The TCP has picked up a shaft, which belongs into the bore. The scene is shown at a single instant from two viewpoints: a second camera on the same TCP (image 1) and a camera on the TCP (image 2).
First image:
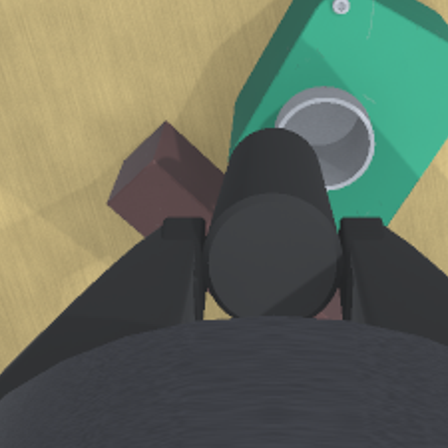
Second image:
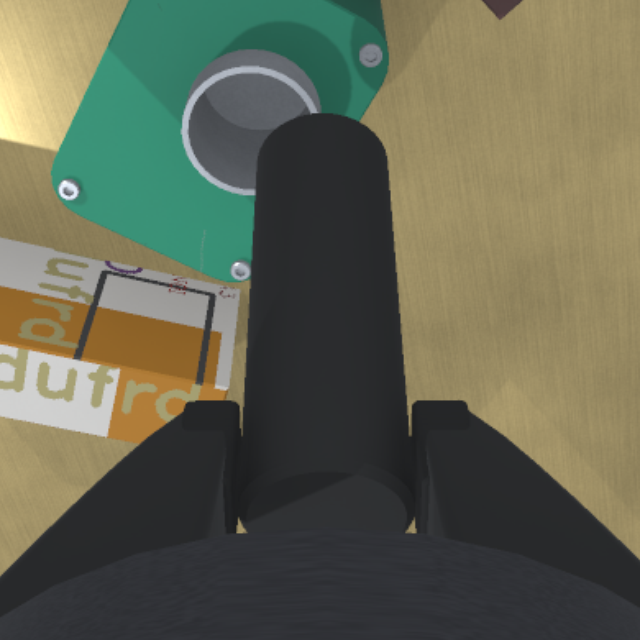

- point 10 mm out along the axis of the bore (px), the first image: (326, 159)
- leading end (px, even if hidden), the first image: (273, 173)
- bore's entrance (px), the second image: (251, 133)
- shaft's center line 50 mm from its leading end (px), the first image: (273, 221)
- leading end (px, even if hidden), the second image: (322, 162)
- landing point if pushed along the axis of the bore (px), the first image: (273, 148)
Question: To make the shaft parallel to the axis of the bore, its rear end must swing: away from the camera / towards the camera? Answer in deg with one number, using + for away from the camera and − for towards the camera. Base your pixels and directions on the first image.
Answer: +13
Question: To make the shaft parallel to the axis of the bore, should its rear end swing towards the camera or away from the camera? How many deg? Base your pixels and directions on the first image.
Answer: away, 13 degrees
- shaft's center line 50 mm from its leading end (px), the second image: (324, 362)
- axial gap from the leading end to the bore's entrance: 16.5 mm
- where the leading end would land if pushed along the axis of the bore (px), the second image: (322, 127)
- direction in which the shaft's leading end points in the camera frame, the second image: [0.01, -0.71, 0.71]
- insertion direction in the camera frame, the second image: [0.01, -0.53, 0.85]
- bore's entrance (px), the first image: (324, 145)
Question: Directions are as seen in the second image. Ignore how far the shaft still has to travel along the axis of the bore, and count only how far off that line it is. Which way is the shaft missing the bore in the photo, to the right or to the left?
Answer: It's missing it to the right.
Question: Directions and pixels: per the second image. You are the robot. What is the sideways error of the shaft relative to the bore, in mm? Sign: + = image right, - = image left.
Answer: +14.0 mm
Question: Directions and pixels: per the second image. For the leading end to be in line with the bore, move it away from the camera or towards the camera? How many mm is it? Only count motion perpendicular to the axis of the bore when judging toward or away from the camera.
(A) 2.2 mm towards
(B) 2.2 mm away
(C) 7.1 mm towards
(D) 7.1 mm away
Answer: B
